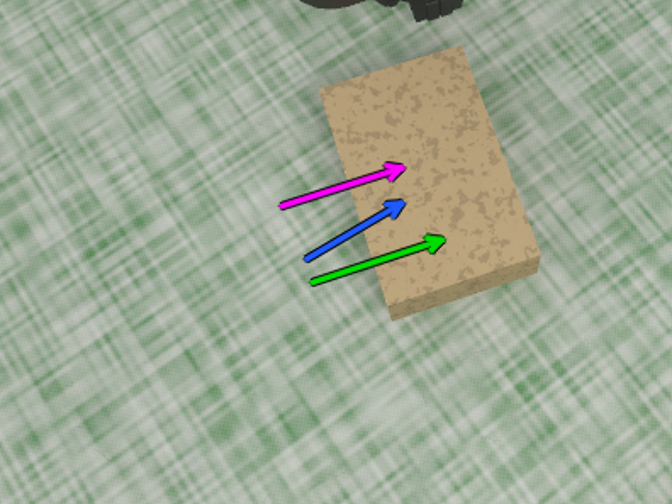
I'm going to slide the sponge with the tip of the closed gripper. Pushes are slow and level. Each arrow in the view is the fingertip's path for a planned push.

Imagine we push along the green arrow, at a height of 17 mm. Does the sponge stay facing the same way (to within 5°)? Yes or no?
No

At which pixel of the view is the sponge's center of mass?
(427, 180)

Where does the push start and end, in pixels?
From (312, 282) to (442, 239)
